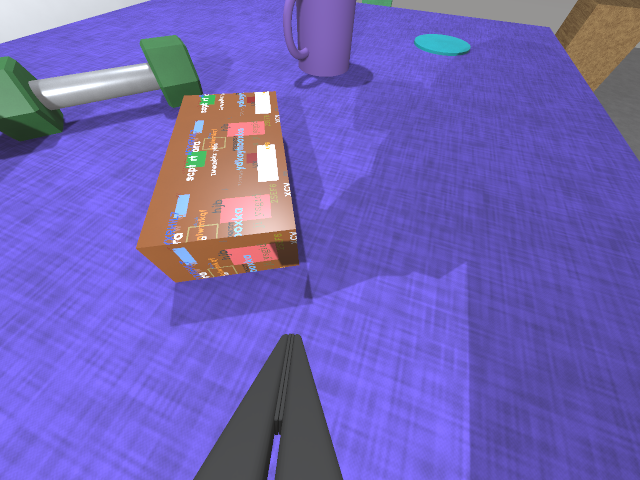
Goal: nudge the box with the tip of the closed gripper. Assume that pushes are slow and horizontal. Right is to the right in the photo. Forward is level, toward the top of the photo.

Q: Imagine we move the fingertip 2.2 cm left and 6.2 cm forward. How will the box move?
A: It slides along with almost no turn.

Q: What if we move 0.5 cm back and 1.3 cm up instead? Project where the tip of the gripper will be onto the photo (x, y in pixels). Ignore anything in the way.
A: (288, 345)
